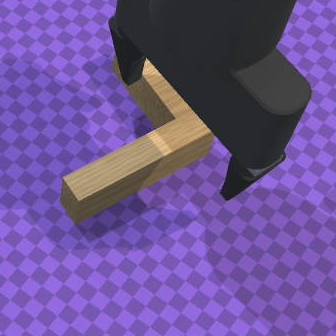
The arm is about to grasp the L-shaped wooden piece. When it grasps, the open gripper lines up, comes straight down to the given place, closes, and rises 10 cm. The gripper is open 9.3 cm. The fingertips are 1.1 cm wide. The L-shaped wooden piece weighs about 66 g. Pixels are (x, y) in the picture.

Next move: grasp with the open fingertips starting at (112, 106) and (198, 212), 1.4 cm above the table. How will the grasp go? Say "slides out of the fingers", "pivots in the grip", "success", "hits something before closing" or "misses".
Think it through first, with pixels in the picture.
Way in: clear.
The fingers overlap it by 1.9 cm from their tips.
Width at the pads: 1.9 cm
Once gripped, the pads press on it head-on.
Weight: about 66 g
Center of mass: (144, 133), 1.8 cm horizontally from the middle of where it's gripped
The pads can hold that.
Answer: success
